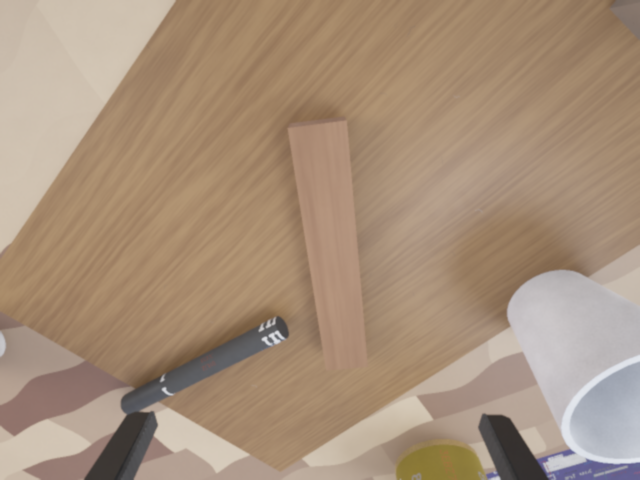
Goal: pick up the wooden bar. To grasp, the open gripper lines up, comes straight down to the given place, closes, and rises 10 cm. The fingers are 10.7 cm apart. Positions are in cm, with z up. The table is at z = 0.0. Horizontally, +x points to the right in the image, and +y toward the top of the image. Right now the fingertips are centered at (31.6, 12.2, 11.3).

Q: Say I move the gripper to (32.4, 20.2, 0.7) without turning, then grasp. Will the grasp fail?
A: No

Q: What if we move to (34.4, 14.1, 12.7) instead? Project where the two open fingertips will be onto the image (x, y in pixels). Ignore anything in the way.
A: (223, 417) and (617, 420)

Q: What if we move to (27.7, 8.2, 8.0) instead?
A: (121, 411) and (350, 413)

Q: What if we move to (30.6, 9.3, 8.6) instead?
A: (174, 407) and (420, 409)

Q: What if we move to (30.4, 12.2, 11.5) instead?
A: (119, 423) and (447, 425)

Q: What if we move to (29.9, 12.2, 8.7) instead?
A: (141, 359) and (410, 361)

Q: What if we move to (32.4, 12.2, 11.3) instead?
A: (183, 417) and (505, 420)

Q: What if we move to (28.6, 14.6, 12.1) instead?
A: (21, 387) and (401, 390)
